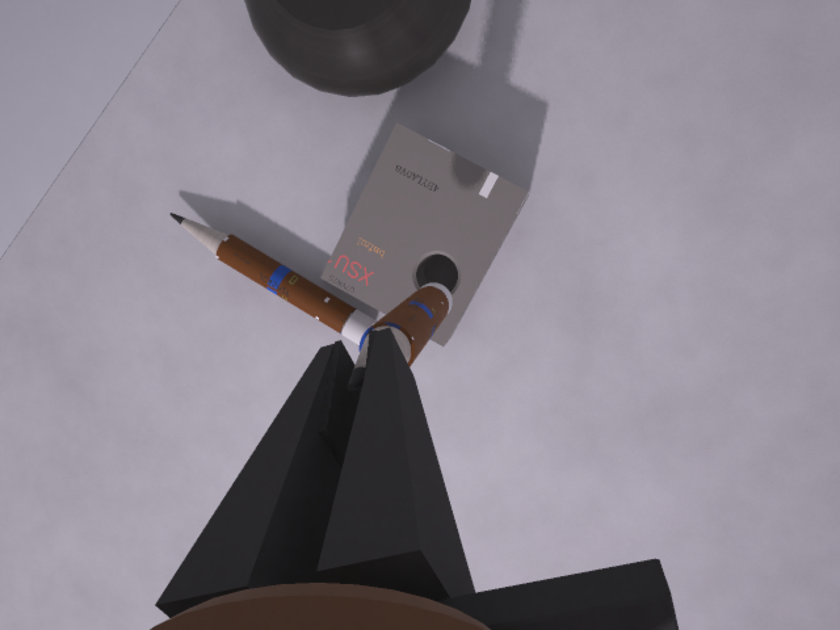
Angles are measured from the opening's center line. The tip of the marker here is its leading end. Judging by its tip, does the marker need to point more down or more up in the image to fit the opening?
down
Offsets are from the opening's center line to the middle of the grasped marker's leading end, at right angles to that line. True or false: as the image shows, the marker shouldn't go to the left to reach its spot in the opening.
False
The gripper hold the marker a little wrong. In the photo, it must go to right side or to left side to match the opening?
Left side
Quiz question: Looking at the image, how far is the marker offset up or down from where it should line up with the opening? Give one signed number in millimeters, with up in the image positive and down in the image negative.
-9.0 mm
